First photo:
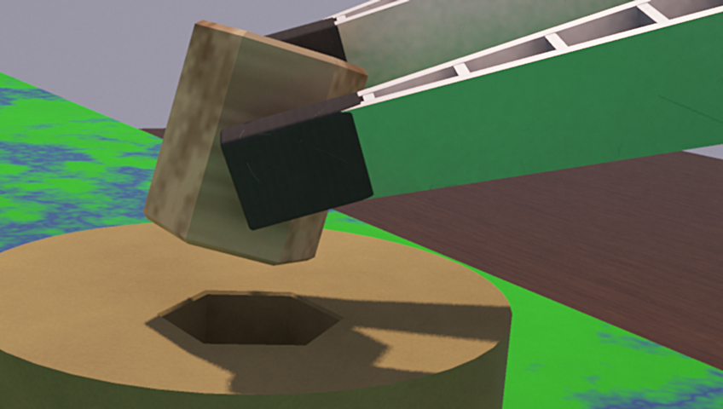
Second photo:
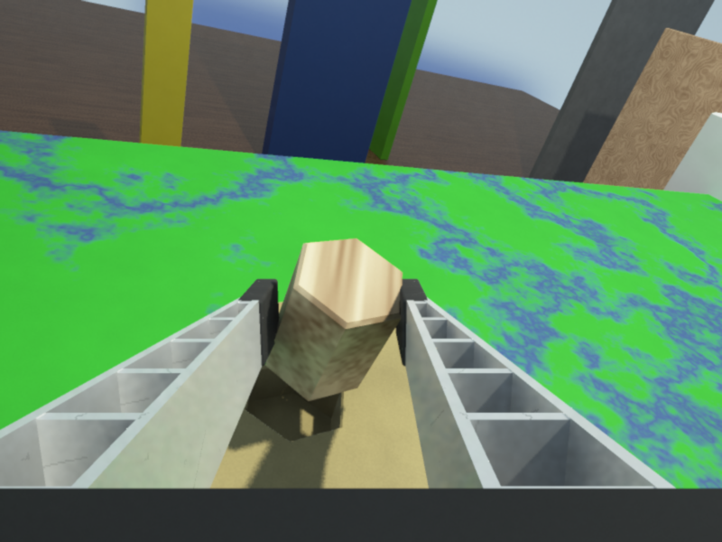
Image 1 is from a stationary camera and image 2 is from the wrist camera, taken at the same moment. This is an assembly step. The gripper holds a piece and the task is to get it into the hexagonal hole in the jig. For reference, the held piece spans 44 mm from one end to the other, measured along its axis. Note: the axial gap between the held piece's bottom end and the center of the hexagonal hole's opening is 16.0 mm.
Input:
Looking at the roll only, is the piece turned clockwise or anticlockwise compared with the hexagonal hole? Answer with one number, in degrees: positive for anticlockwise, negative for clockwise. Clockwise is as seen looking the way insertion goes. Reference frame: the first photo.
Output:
0
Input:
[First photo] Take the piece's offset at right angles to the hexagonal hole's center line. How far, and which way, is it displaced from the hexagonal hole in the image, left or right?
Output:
5.7 mm left
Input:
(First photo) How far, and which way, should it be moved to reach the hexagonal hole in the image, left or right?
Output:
5.7 mm right
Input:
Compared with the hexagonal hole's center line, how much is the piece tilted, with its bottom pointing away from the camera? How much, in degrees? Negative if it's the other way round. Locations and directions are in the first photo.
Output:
-5
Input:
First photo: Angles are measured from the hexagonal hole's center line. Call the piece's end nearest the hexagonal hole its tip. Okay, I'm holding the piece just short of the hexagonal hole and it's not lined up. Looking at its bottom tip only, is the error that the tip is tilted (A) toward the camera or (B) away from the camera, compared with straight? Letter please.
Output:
A
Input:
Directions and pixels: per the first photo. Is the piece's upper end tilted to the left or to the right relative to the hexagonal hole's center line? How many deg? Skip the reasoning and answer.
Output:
13° right
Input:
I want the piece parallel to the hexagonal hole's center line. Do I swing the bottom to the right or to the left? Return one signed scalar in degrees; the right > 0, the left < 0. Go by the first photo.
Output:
+13
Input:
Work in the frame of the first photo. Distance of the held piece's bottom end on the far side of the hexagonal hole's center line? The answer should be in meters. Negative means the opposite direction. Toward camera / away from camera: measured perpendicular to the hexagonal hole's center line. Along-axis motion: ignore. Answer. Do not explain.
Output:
+0.0026
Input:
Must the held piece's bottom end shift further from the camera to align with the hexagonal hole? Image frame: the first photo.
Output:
No
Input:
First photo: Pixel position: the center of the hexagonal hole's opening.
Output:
(252, 315)
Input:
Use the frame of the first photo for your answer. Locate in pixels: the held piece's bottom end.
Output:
(228, 240)
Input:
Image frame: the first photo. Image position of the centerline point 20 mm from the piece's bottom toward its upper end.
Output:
(254, 151)
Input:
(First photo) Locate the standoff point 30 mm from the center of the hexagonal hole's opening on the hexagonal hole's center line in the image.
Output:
(258, 180)
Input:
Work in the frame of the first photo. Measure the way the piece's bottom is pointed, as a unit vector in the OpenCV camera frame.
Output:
[-0.28, 0.95, 0.10]
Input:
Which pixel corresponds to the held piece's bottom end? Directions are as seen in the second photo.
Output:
(315, 356)
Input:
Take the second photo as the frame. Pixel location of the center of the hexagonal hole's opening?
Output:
(296, 396)
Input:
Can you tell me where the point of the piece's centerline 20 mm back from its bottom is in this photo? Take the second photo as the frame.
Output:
(330, 323)
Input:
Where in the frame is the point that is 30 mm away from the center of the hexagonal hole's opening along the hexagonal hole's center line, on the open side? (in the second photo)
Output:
(314, 334)
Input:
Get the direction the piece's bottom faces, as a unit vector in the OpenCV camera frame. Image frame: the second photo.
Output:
[-0.32, 0.66, 0.68]
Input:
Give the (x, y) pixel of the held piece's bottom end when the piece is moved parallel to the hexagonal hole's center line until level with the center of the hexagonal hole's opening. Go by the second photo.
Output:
(305, 387)
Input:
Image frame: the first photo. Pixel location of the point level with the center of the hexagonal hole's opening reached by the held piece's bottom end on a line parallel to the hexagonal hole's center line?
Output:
(225, 310)
